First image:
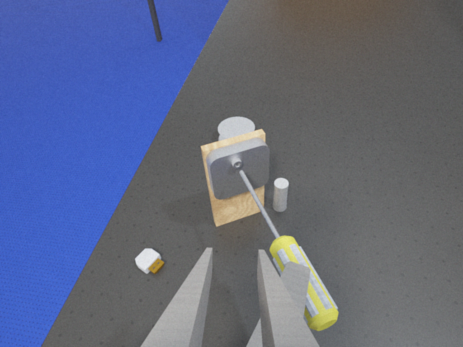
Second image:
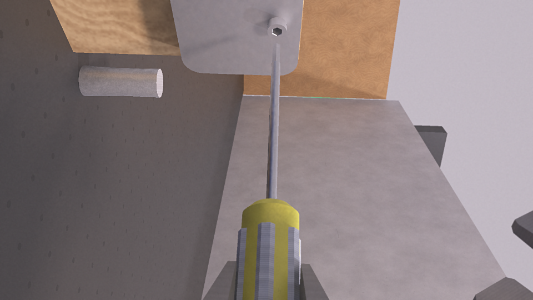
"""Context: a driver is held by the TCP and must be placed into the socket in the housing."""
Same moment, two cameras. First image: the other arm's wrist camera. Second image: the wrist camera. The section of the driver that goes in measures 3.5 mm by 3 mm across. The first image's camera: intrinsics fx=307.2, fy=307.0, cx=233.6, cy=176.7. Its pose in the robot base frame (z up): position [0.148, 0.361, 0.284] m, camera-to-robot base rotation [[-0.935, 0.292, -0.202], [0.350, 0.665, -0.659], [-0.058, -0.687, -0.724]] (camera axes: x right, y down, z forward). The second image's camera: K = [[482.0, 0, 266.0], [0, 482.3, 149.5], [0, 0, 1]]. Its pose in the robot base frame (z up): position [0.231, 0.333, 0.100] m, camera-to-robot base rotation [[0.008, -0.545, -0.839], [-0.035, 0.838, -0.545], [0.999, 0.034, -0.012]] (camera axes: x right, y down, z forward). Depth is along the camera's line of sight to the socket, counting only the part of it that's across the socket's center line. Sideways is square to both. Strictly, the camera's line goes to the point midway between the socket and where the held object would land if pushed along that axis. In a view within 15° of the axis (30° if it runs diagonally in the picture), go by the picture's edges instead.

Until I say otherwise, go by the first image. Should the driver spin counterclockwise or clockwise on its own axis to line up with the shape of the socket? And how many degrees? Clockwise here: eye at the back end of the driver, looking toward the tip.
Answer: Unclear from this view: probably between 8.0° clockwise and 28.0° counterclockwise. I'd look again from closer, or from another side.
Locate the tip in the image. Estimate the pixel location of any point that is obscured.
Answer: (241, 171)
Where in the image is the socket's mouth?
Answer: (237, 164)
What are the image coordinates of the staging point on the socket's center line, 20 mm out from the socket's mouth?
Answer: (246, 180)
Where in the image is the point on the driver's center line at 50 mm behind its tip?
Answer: (266, 216)
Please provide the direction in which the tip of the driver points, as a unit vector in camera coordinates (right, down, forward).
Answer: [-0.35, -0.67, 0.66]
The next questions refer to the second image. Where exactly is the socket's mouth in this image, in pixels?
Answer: (276, 31)
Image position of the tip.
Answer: (276, 45)
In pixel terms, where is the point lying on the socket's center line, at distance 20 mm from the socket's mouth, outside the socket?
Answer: (275, 67)
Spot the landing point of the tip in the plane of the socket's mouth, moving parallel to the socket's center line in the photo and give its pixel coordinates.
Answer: (276, 31)
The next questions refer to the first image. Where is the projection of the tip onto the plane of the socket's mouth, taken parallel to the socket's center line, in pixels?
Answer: (237, 165)
